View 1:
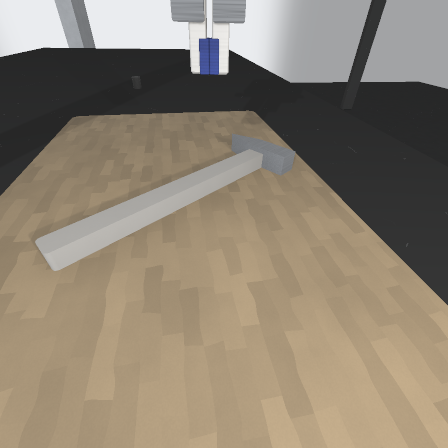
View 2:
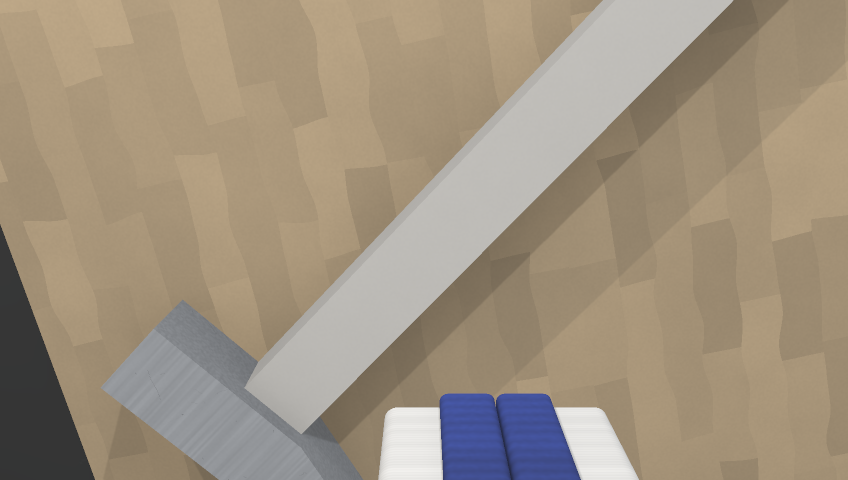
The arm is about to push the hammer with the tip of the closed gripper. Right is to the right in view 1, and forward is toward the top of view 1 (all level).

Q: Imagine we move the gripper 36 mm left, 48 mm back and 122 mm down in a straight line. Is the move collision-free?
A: No.
